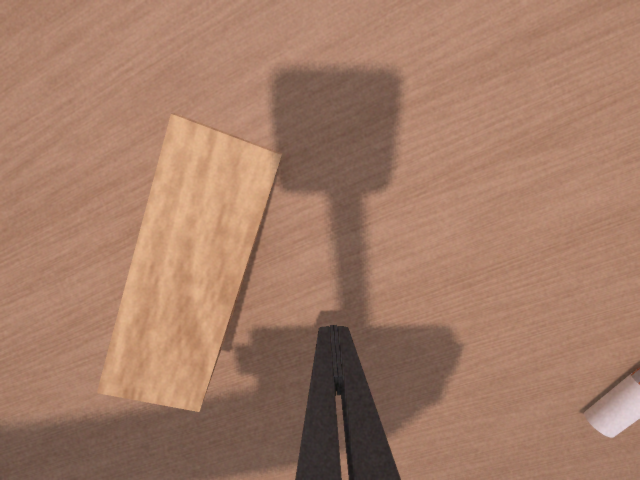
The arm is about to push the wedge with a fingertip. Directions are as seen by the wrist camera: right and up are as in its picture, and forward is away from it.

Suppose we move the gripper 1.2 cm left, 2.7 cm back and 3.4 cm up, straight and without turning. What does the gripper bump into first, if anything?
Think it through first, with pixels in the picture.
Path of the gripper's tip: (332, 333) to (303, 266)
Height above the table: 1.3 cm to 2.0 cm
Nothing is in the way.
Answer: Nothing

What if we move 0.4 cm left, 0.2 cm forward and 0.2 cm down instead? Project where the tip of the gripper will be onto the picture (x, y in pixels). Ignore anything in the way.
(324, 336)

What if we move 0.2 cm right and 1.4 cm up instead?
(336, 304)

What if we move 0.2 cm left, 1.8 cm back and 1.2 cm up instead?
(329, 318)

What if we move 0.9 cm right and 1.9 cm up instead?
(353, 293)
